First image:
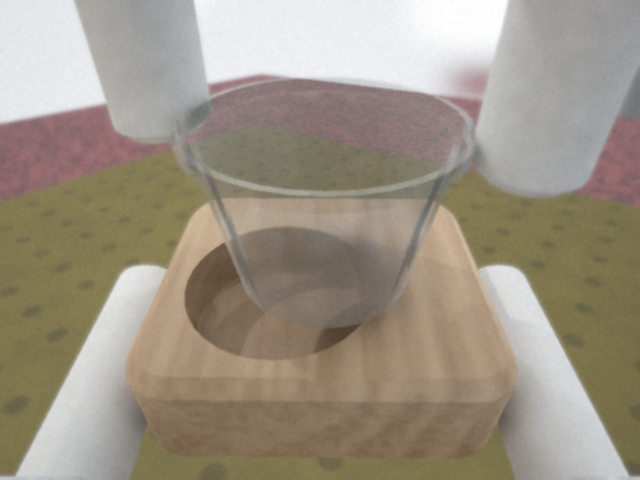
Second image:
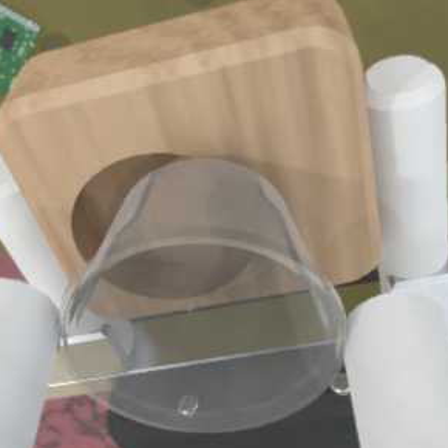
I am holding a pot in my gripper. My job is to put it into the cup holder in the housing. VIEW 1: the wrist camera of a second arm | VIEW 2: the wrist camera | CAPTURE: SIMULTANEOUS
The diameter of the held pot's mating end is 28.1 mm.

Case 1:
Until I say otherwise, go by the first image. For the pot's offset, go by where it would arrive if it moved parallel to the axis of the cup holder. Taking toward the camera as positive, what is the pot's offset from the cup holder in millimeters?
-1 mm
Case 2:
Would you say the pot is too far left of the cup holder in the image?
No
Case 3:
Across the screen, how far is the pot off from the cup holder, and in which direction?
7 mm to the right
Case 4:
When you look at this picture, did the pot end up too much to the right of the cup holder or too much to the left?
right
